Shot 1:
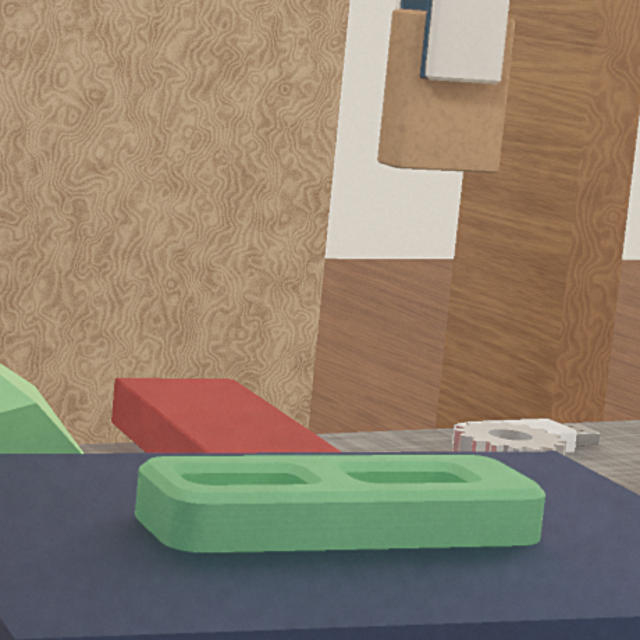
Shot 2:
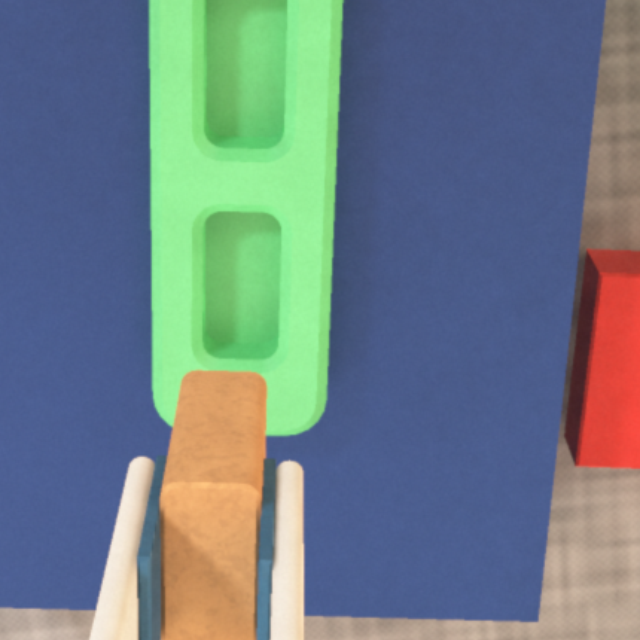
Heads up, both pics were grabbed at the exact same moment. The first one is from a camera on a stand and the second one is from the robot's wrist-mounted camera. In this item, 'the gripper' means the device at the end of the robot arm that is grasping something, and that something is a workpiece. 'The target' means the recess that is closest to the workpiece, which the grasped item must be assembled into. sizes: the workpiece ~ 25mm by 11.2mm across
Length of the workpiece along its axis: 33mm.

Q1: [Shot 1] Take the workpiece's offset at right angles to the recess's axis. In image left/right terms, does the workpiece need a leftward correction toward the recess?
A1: No
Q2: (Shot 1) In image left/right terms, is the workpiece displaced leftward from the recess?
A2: Yes
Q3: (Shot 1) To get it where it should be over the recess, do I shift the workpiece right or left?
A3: right
